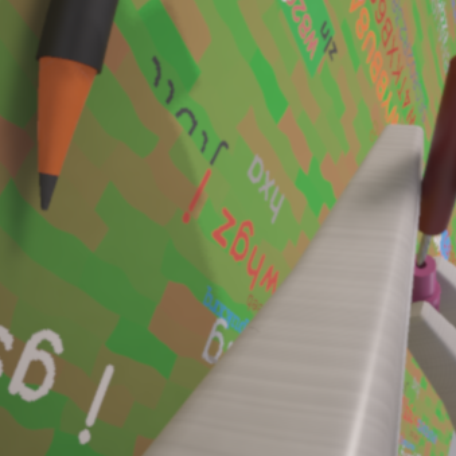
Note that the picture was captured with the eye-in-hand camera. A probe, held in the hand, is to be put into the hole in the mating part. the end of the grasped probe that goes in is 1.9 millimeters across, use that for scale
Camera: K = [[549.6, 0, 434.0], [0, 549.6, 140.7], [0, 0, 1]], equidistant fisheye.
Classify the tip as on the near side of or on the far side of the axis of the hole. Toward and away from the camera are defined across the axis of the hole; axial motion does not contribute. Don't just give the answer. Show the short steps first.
Tip at [418, 265], hole at [421, 264]
Gap along the axis ≈ 29.4 mm
Pushed straight in, it lands at [417, 340]
Its miss has a component of 76.2 px to the near side
Scale that way ≈ 3.06 px/mm
Offset = 76.2 / 3.06 = 24.9 mm
Answer: near side
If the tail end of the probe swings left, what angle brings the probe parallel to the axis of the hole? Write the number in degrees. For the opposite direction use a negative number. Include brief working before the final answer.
Tip at [418, 265]
30 mm back along its center line: [444, 171]
If it were straight, that would be at [420, 150]
The difference has a component of 24.3 px right
At about 6.0 px/mm, that's 24.3 / 6.0 = 4.0 mm
Its tail end leans asin(4.0 / 30) = 8° that way, so its tip points left
Answer: 8
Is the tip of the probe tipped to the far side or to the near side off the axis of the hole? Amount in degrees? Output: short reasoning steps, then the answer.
If it were straight, the probe would be seen about 40° from end-on
It's seen about 32° from end-on
Its tail end leans 40 - 32 = 8° to the near side, so its tip points to the far side
Answer: far side, 8°
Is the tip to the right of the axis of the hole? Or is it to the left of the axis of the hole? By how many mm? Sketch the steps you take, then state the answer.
Tip at [418, 265], hole at [421, 264]
Gap along the axis ≈ 29.4 mm
Pushed straight in, it lands at [417, 340]
Its miss has a component of 2.2 px left
Scale that way ≈ 3.85 px/mm
Offset = 2.2 / 3.85 = 0.6 mm
Answer: left, 0.6 mm
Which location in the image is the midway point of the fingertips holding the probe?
[445, 150]
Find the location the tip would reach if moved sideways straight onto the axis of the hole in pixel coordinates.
[422, 185]
